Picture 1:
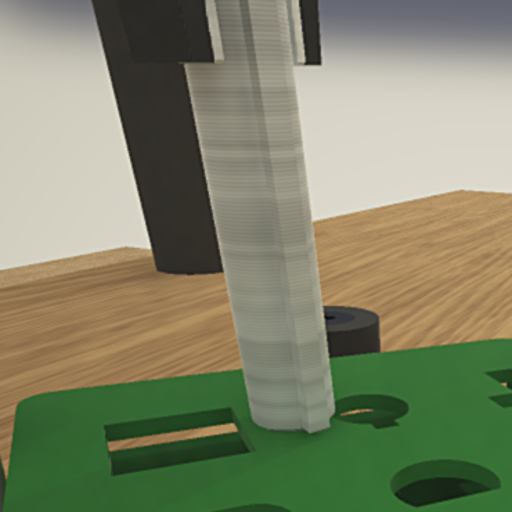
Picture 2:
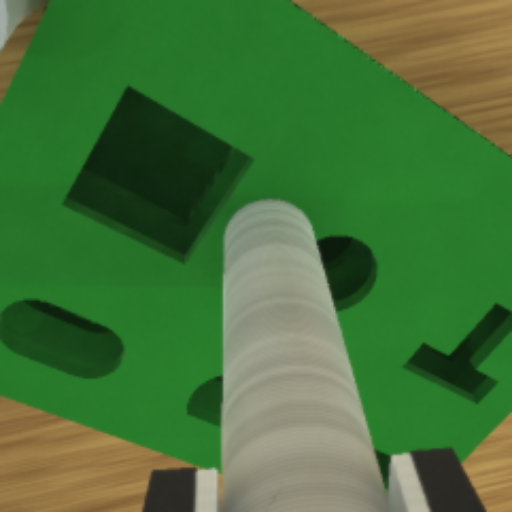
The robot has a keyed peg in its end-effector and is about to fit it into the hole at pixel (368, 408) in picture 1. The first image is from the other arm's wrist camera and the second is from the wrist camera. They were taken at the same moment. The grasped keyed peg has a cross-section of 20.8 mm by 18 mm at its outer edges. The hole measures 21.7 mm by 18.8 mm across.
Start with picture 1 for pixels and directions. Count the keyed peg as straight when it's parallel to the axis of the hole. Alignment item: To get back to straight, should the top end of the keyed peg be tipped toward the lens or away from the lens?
The top end should be tipped 2° away from the lens.
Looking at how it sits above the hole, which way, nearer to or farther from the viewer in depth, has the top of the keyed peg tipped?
Toward the viewer
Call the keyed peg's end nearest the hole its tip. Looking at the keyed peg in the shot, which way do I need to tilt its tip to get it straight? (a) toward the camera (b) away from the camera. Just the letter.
a
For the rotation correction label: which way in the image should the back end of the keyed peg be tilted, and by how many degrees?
Right, 2°
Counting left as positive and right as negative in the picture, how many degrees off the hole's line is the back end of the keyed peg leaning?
2°
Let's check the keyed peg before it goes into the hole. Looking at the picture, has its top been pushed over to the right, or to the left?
Left
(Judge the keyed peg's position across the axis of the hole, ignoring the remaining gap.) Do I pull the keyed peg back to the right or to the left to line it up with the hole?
right
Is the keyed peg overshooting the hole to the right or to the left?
left
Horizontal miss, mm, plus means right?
-16.6 mm
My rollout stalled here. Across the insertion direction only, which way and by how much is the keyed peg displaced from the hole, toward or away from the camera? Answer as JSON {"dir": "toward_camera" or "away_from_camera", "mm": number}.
{"dir": "toward_camera", "mm": 4.2}
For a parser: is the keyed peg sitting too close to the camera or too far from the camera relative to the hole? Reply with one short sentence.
It is too close to the camera.
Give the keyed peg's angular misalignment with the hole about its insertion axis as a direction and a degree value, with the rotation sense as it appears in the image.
anticlockwise 12 deg
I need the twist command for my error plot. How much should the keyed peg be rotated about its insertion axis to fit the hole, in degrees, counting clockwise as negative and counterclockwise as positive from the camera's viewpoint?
-12°
